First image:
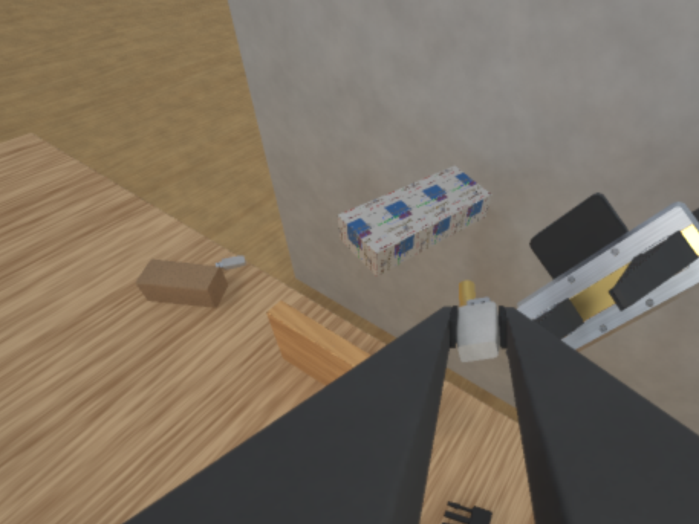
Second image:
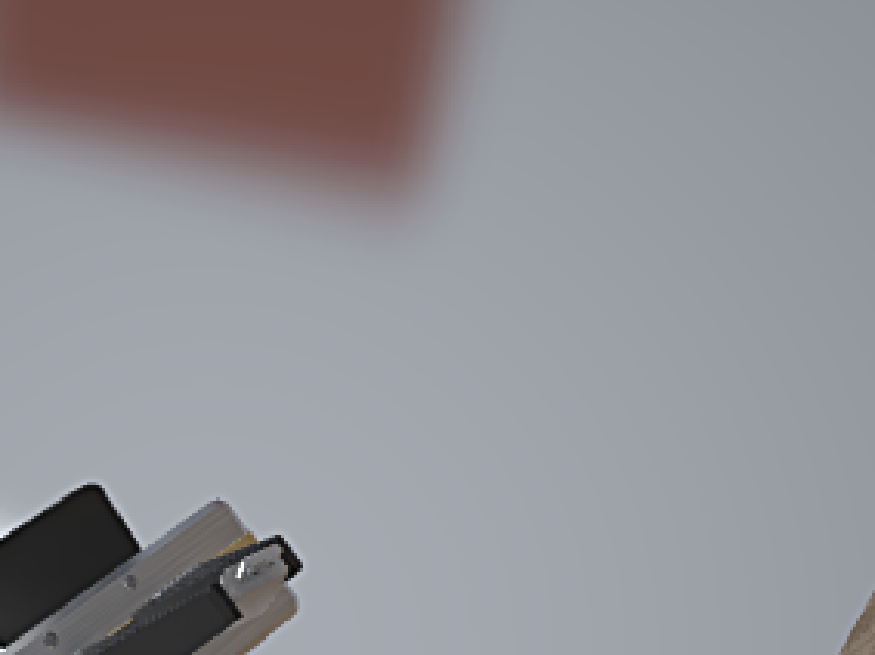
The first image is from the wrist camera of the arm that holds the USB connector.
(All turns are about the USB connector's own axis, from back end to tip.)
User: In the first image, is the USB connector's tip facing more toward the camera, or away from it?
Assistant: away
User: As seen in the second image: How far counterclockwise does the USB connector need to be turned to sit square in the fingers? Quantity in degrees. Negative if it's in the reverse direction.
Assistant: 11
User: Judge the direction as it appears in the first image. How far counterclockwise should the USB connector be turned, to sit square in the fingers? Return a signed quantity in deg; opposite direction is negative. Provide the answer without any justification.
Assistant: -11
